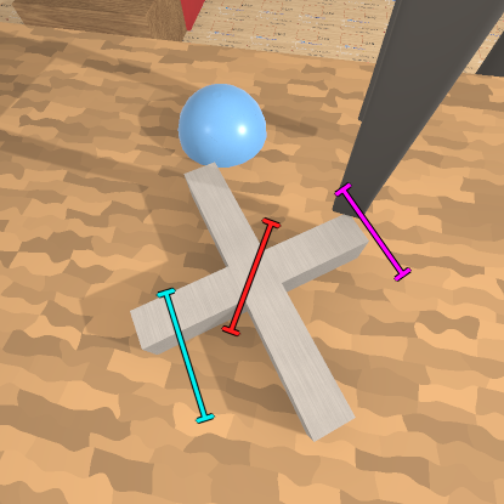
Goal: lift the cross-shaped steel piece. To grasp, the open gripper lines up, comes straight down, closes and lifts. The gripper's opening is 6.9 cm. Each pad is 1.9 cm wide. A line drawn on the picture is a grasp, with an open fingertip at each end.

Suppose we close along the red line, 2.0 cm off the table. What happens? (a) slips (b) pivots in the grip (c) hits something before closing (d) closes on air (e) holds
e
